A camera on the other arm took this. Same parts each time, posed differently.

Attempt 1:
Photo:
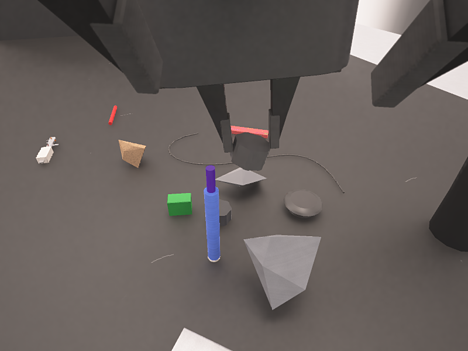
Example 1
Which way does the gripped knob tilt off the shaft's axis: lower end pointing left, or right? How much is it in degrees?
Left, 13.5°
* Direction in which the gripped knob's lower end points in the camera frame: [-0.25, 0.78, 0.57]
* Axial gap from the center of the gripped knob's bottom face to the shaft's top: 0.0056 m

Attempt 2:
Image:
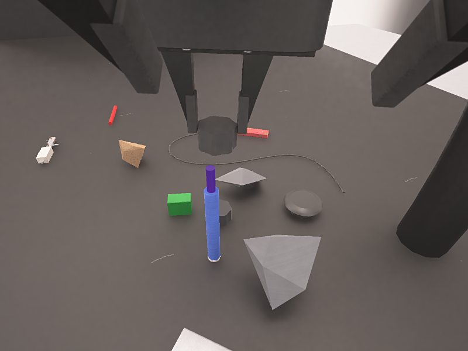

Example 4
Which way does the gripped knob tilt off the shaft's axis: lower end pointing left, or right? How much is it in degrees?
Left, 1.4°
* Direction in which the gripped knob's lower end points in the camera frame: [-0.04, 0.80, 0.60]
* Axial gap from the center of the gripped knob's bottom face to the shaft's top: 0.0210 m

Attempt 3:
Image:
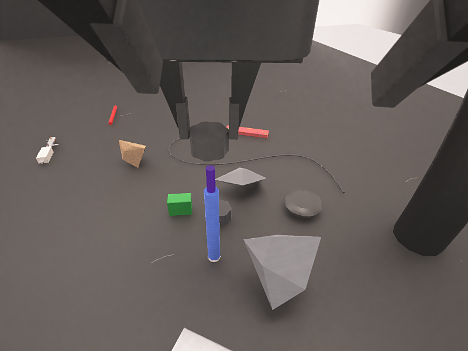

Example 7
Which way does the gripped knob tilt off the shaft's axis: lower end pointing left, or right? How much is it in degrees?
0.0°
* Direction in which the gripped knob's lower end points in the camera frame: [-0.02, 0.79, 0.62]
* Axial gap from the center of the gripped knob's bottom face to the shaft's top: 0.0166 m

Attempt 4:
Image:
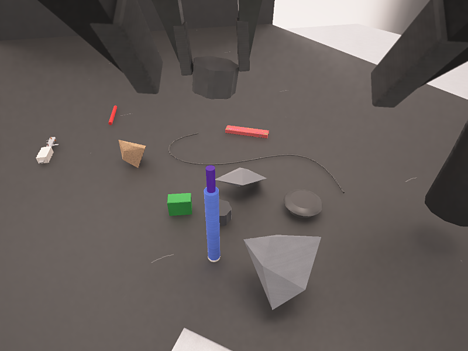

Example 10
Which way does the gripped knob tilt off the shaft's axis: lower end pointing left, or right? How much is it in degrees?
Left, 7.2°
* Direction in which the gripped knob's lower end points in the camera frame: [-0.14, 0.78, 0.61]
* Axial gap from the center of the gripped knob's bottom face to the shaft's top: 0.0646 m

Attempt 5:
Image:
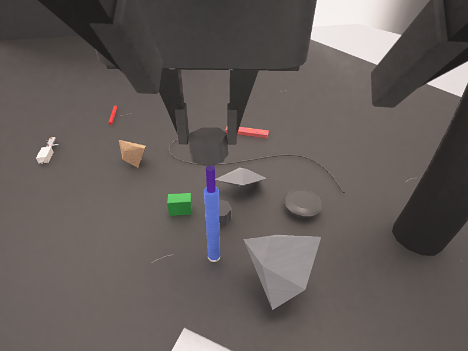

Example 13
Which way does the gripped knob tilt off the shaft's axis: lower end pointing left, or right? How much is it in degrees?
Right, 4.4°
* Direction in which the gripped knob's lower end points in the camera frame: [0.06, 0.81, 0.58]
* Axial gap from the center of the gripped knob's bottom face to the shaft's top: 0.0119 m

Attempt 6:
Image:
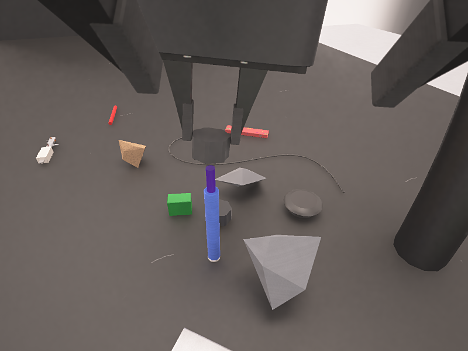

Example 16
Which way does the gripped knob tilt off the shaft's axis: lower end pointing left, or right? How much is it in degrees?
Left, 5.5°
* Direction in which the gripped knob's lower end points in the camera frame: [-0.10, 0.86, 0.49]
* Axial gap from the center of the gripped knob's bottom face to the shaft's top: 0.0121 m

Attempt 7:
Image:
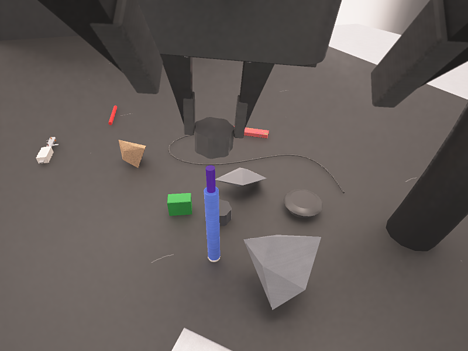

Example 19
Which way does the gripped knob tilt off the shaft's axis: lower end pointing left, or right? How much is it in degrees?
Left, 3.8°
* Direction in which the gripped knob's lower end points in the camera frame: [-0.09, 0.75, 0.66]
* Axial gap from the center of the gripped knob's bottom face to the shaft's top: 0.0202 m

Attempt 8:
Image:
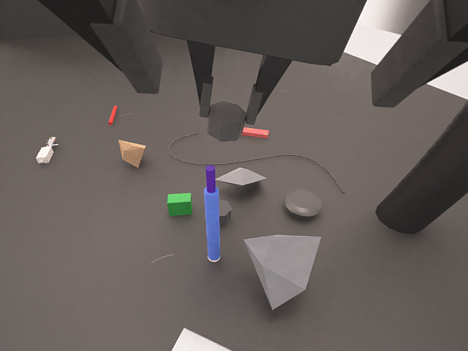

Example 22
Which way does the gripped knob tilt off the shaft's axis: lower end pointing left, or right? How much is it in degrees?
Left, 8.9°
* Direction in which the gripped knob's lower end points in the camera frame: [-0.18, 0.69, 0.71]
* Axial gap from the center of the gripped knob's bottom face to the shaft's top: 0.0243 m
